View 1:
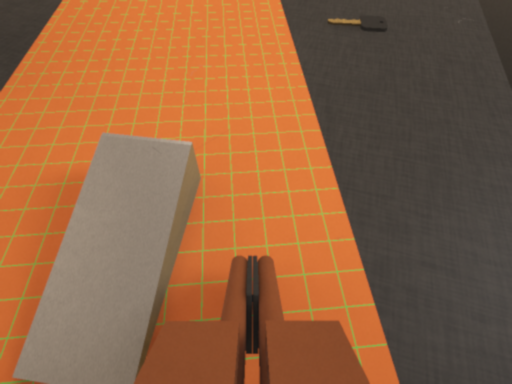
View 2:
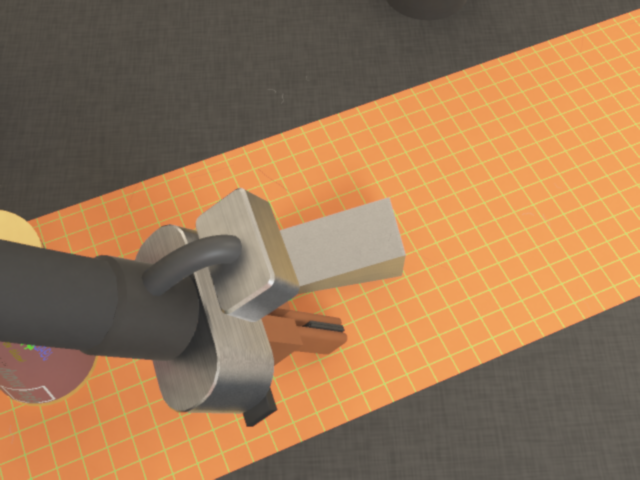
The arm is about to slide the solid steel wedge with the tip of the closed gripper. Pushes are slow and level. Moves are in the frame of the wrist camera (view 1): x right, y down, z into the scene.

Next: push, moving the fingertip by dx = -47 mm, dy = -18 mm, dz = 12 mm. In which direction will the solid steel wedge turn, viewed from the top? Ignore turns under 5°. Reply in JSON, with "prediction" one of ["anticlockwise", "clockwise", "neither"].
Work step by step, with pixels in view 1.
The push goes from (252, 278) to (151, 232).
In view 1, it goes mostly left.
The center of mass is at (131, 222).
The push's line passes through the center of mass.
Pushing left, through the center of mass, slides it with almost no turn.
Answer: {"prediction": "neither"}

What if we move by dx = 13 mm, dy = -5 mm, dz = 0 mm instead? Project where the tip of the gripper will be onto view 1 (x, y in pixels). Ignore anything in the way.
(282, 267)

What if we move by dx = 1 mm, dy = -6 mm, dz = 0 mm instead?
(254, 264)

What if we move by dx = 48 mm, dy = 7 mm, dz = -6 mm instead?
(372, 299)
